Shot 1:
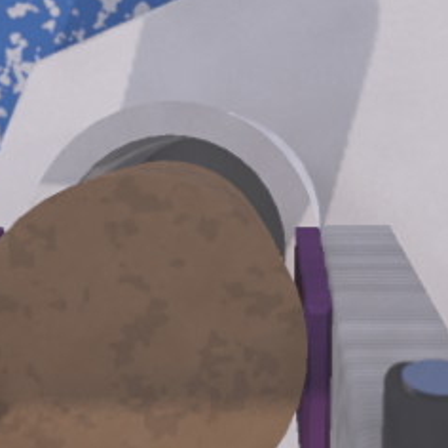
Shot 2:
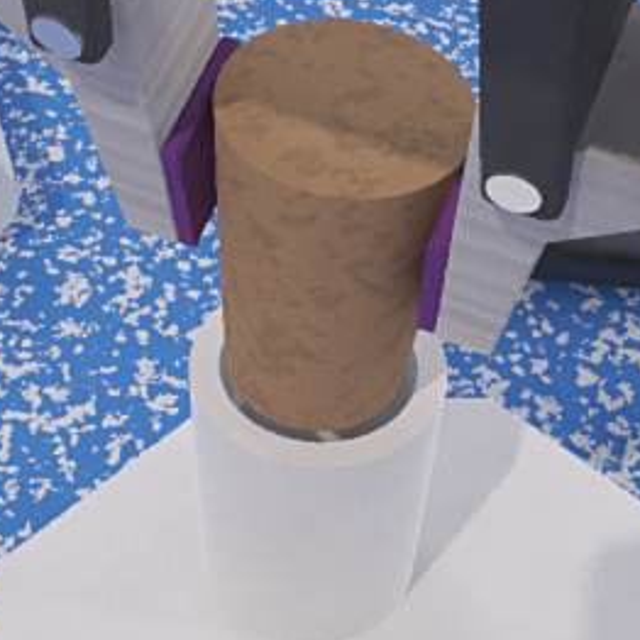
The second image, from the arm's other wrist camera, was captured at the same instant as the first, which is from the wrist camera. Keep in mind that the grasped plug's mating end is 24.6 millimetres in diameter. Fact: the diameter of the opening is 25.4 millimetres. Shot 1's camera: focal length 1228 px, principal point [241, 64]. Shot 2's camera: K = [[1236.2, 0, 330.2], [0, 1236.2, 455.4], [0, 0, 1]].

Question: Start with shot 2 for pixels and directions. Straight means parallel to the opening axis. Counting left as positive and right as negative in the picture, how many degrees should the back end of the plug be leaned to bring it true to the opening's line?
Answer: 2°
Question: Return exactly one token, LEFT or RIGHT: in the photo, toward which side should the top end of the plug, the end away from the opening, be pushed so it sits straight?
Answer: LEFT
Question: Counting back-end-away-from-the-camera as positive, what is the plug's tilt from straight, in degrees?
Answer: -4 degrees
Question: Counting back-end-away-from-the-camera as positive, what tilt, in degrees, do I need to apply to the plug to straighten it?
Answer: 4 degrees
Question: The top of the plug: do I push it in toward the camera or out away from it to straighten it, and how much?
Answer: Out away from the camera, 4 degrees
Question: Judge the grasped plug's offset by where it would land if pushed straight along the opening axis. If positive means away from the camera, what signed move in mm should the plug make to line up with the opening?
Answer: +1.3 mm
